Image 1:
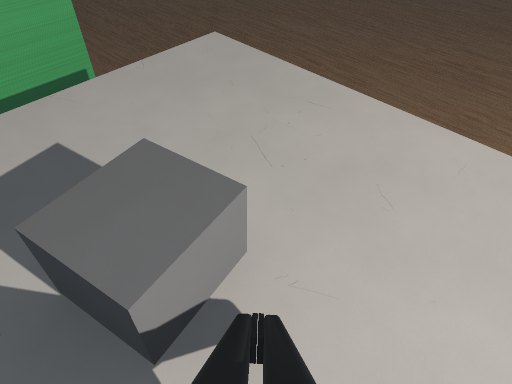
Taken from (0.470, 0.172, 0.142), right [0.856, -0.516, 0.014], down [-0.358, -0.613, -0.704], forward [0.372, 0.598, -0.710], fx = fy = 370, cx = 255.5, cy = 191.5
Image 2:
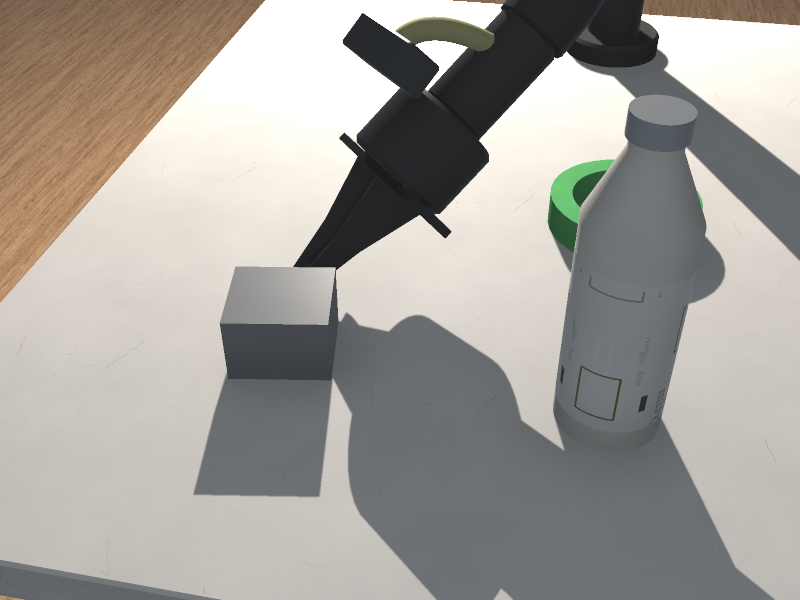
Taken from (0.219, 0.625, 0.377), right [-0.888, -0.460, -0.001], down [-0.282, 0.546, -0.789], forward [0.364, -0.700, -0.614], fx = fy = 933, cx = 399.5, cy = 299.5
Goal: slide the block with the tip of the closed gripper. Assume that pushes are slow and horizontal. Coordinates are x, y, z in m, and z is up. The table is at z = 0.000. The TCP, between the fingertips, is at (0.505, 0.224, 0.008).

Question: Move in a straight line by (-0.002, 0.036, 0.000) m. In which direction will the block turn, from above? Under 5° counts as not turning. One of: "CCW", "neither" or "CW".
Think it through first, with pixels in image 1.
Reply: The push goes from (257, 325) to (209, 258).
In image 1, it goes mostly up.
The center of mass is at (148, 241). Projected to the push's height, it's at (154, 260).
The push's line passes right of the center of mass.
Pushing up, right of the center of mass, turns it counterclockwise.
Answer: CCW

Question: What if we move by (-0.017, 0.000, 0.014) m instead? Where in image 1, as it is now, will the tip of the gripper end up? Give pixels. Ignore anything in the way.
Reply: (213, 332)
